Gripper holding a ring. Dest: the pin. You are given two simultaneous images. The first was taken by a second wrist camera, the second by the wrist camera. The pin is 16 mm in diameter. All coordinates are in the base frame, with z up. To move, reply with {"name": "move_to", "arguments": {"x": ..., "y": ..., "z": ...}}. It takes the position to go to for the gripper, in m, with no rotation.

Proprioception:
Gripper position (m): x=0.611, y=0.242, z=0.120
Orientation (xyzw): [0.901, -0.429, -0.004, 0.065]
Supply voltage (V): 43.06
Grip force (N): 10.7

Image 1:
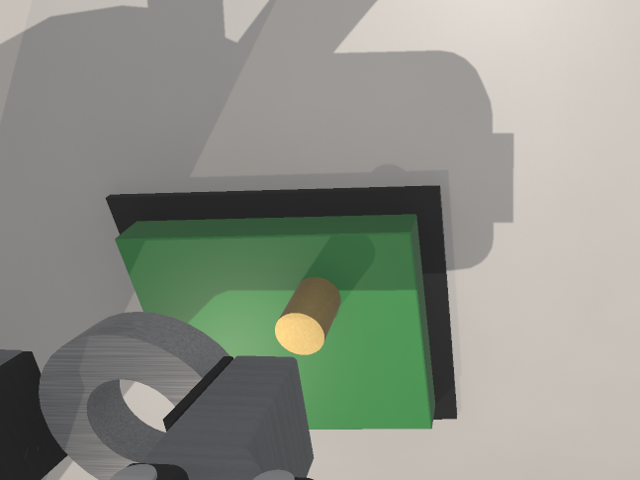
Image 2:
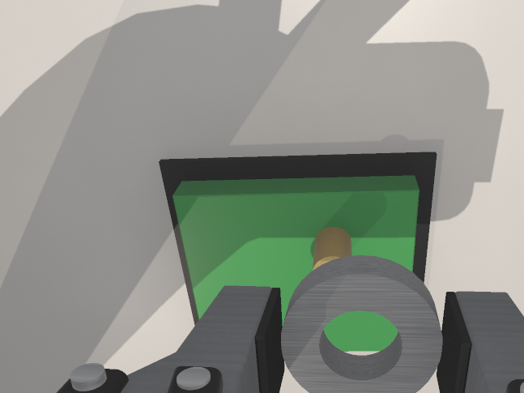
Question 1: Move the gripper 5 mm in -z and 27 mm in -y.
{"name": "move_to", "arguments": {"x": 0.611, "y": 0.215, "z": 0.115}}

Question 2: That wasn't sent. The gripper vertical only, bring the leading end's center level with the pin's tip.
{"name": "move_to", "arguments": {"x": 0.611, "y": 0.242, "z": 0.036}}

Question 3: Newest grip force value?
10.7 N
